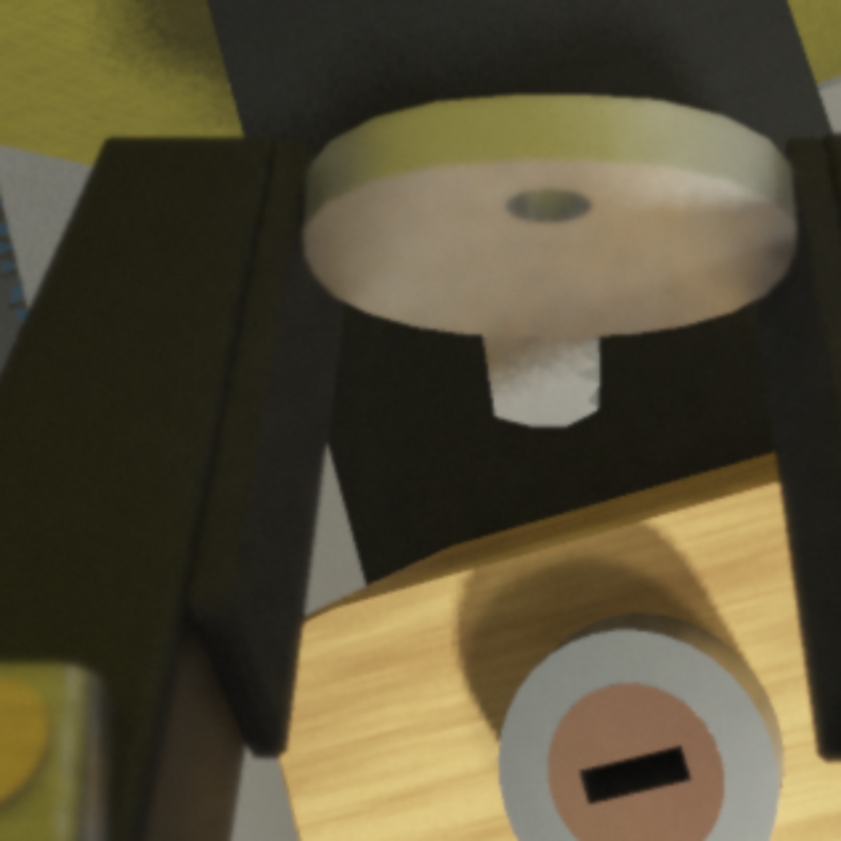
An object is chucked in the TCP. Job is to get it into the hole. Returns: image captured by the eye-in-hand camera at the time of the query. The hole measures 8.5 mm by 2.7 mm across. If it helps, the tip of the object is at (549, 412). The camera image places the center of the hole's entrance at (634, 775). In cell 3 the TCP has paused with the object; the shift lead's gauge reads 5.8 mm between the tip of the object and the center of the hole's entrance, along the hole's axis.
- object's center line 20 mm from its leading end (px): (548, 332)
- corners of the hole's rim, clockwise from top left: (578, 770), (681, 745), (691, 779), (588, 804)
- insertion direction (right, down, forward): [0.25, 0.09, 0.96]
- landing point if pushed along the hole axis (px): (564, 409)
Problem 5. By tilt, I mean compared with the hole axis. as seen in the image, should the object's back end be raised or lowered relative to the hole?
it should be lowered.
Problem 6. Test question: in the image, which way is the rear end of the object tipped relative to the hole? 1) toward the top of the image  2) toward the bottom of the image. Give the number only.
1
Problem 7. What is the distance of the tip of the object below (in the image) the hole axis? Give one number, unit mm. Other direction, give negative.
-28.3
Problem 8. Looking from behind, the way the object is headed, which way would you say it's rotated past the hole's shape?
Clockwise.
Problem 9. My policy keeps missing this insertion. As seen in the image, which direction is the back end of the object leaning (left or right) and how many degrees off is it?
Right, 12.2 degrees
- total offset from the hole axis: 28.8 mm
